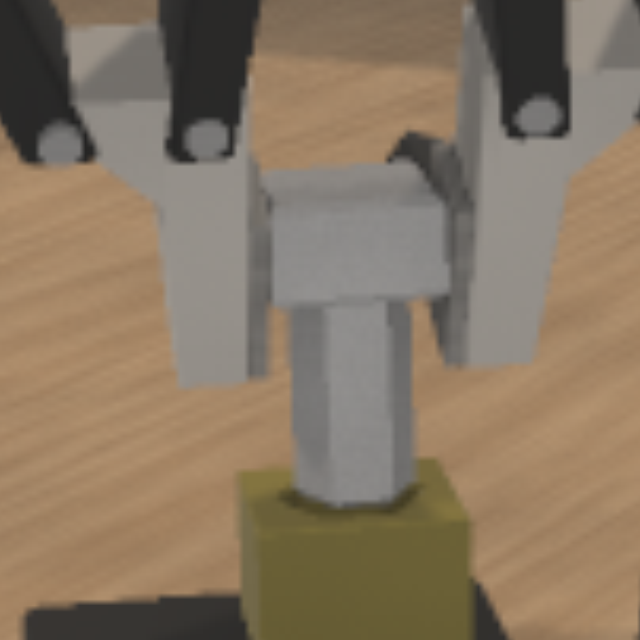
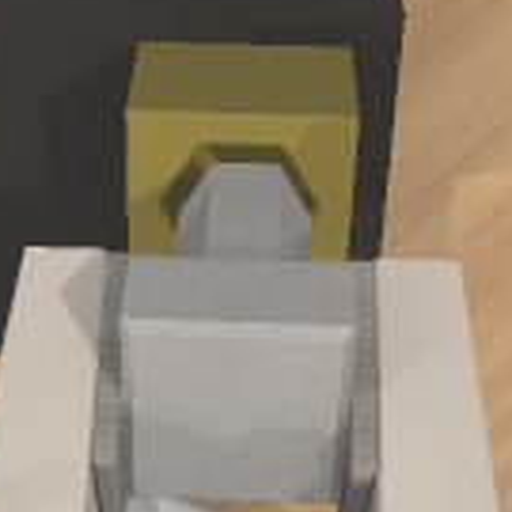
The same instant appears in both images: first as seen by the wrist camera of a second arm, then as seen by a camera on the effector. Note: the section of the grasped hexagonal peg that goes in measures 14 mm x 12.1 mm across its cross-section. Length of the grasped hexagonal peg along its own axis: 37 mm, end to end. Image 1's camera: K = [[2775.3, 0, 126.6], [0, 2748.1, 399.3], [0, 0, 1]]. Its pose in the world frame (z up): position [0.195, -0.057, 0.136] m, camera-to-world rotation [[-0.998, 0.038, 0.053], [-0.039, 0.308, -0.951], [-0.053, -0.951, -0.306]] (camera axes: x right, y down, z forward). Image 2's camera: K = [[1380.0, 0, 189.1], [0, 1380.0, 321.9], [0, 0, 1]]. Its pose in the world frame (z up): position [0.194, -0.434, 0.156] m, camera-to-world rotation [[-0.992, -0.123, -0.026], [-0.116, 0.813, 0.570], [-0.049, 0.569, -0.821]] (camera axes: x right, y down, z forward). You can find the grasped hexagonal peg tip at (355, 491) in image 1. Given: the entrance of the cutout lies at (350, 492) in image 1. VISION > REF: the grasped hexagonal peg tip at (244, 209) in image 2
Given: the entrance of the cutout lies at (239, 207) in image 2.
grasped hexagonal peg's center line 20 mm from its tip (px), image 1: (349, 326)
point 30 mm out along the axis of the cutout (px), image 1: (342, 244)
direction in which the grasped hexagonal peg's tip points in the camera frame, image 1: [0.06, 0.95, 0.30]
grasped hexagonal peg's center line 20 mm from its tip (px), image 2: (239, 313)
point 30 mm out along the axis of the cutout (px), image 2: (232, 373)
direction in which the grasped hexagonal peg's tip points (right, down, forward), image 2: [0.06, -0.56, 0.82]
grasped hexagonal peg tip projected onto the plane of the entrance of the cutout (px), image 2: (244, 208)
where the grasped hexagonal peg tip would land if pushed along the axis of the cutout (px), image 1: (356, 492)

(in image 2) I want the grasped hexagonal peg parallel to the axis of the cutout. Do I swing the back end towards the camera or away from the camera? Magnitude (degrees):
0 degrees

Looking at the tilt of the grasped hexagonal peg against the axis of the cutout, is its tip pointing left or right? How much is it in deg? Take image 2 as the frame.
0 degrees

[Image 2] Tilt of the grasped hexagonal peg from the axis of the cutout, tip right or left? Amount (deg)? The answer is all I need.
0 degrees

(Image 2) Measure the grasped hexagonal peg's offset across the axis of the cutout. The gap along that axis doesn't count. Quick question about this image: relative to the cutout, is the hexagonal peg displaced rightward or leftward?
It's displaced rightward.

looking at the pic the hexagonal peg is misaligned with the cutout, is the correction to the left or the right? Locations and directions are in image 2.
to the left

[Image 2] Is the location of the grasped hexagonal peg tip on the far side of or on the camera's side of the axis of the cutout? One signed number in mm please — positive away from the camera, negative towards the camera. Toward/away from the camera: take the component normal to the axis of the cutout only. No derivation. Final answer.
0.2
